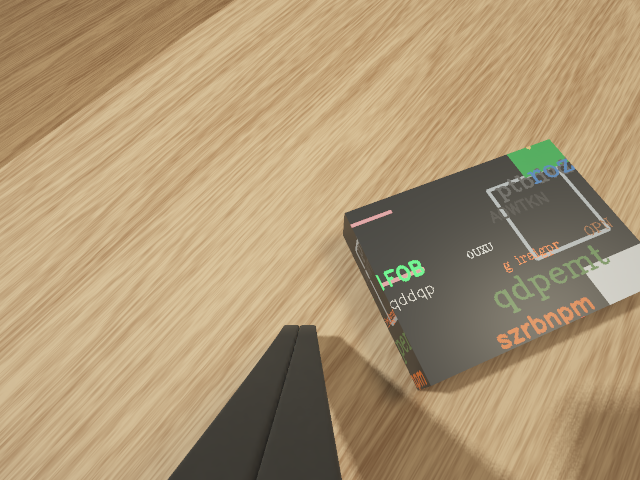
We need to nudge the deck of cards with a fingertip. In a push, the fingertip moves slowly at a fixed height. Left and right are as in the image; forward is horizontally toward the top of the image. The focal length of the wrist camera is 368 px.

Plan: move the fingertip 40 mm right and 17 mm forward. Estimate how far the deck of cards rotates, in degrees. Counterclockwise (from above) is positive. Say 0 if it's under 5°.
0

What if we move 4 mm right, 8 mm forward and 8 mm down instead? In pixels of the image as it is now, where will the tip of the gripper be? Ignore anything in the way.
[313, 316]

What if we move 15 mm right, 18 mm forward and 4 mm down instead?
[342, 286]
